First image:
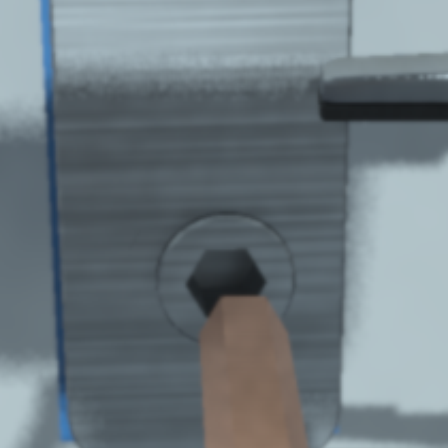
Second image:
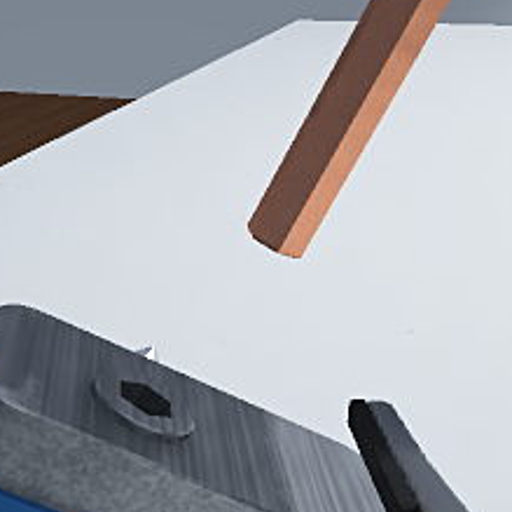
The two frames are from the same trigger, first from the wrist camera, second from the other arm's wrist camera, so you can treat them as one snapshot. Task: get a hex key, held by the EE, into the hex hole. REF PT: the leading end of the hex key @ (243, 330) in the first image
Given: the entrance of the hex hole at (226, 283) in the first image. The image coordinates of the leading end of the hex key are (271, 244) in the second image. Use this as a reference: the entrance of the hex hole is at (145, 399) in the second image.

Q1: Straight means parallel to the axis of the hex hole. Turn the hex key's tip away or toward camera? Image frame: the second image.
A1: away
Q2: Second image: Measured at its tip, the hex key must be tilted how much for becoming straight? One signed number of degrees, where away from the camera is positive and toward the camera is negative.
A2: +2.0°
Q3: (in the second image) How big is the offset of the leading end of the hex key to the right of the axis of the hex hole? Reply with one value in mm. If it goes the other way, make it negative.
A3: 5
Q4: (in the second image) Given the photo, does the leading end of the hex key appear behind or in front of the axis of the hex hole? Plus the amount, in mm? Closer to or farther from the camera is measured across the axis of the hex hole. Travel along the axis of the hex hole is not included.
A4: 2 mm behind
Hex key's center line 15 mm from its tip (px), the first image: (249, 385)
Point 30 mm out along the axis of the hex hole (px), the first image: (245, 377)
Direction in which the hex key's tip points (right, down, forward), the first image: [0.02, -0.42, 0.91]
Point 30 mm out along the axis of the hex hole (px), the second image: (240, 228)
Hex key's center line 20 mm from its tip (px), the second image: (345, 114)
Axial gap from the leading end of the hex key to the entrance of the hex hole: 30 mm
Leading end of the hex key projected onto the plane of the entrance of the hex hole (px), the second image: (175, 411)
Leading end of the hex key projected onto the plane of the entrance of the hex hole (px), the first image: (223, 242)
